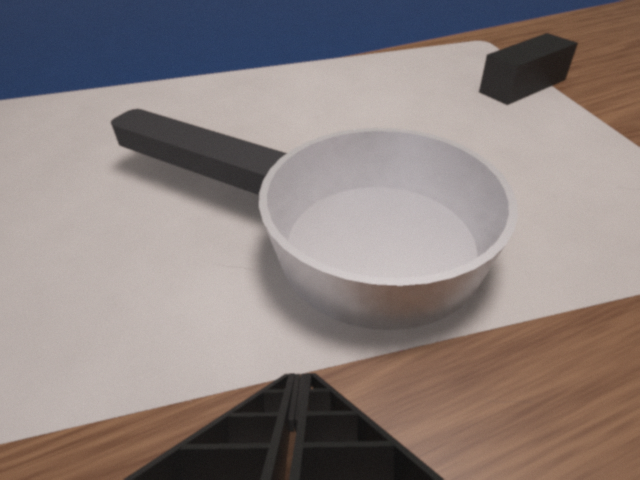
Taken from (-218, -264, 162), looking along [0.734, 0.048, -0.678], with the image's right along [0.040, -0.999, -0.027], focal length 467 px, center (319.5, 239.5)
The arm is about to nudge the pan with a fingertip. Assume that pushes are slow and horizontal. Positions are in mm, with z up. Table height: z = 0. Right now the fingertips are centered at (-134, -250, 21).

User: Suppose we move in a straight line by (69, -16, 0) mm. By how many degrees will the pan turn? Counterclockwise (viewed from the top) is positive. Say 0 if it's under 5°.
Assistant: 0

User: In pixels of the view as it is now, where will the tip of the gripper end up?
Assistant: (347, 239)

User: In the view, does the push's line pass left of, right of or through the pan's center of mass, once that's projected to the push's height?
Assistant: Through it

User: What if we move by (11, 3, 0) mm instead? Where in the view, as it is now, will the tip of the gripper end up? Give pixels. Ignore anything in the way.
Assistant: (292, 351)

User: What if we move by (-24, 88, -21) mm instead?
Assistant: (39, 471)

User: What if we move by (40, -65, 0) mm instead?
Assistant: (473, 290)

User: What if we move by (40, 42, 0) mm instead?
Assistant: (204, 287)
